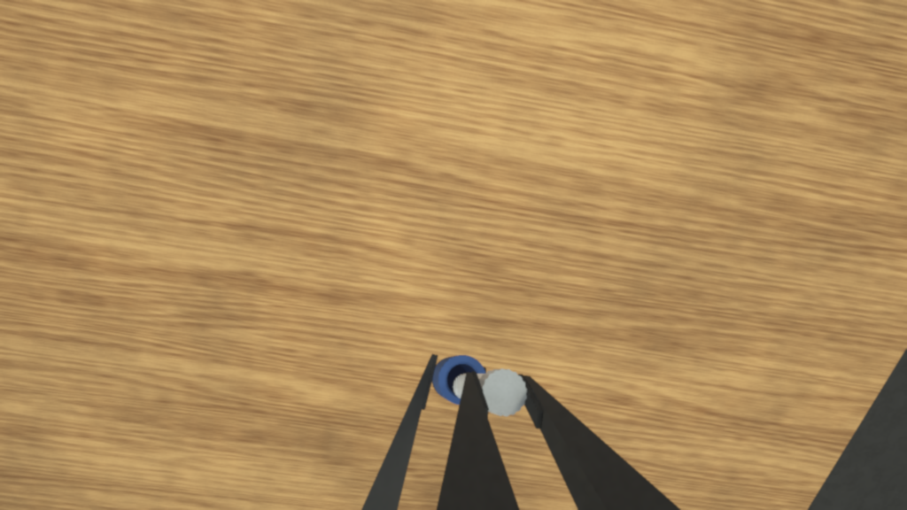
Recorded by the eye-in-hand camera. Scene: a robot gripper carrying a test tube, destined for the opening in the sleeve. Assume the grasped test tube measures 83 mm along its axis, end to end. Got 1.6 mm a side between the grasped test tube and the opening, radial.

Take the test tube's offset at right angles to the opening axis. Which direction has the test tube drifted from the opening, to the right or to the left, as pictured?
It has drifted to the right.
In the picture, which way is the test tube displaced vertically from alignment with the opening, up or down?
Down
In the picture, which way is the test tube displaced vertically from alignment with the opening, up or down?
Down
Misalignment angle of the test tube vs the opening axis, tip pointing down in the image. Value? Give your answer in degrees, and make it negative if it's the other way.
1
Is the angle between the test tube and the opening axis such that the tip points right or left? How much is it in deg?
left, 1°
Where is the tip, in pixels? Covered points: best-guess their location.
(465, 386)
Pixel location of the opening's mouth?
(462, 379)
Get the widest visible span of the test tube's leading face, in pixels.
23 px
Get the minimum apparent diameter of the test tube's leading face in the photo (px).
22 px
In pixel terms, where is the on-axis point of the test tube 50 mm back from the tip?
(485, 389)
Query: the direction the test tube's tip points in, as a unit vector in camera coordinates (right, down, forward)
[-0.13, 0.22, 0.97]
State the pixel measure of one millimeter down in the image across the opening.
2.1
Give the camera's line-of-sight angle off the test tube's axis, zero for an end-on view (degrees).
9°
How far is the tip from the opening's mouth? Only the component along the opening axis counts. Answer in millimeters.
Can't tell exactly from nearly end-on: roughly 0 to 13 mm. A look from the side would settle it.
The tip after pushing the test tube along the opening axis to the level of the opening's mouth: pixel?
(464, 386)
